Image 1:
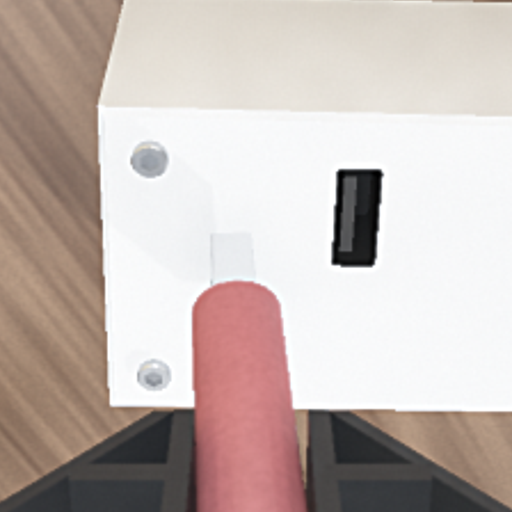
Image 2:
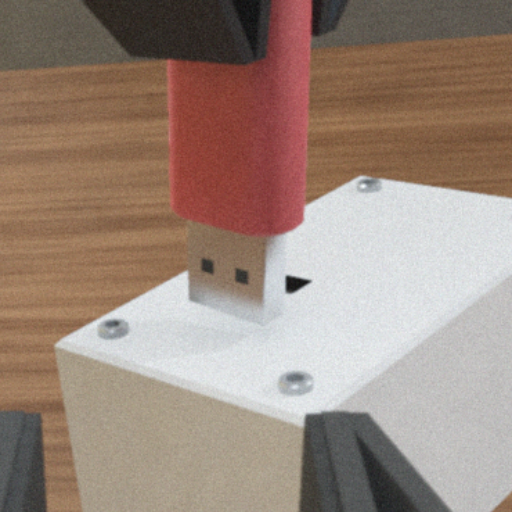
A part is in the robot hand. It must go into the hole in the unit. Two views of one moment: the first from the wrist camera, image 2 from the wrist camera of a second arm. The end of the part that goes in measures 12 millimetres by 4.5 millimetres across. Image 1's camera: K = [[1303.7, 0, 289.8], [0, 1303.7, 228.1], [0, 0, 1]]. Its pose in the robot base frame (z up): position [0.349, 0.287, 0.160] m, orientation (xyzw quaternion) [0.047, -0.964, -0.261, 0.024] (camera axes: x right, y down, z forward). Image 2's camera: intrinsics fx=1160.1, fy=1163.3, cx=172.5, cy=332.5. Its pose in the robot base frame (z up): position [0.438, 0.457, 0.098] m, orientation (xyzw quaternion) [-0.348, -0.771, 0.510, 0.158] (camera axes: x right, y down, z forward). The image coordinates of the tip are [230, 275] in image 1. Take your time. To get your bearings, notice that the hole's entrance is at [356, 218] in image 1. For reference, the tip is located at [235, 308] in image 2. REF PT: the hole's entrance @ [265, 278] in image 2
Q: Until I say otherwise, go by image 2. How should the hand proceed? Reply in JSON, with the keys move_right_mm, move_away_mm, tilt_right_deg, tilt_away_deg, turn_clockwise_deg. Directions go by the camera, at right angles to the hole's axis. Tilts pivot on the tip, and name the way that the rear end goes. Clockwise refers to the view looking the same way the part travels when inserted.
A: {"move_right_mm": 4.2, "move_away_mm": 14.5, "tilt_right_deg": -5, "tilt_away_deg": 0, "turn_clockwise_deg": 1}
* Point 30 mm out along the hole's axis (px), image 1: [378, 383]
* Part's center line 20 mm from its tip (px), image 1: [240, 396]
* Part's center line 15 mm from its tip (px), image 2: [236, 192]
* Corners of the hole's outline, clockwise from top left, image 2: [217, 277], [241, 264], [314, 280], [291, 294]
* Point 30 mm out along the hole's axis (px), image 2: [247, 59]
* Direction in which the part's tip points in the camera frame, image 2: [0.02, 0.90, 0.43]
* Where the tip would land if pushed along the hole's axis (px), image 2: [237, 327]
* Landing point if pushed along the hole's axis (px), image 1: [231, 263]
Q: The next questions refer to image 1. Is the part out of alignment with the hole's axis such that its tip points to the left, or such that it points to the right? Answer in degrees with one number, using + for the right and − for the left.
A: -3
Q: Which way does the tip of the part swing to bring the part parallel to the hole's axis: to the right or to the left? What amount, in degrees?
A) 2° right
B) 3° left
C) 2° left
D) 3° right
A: D
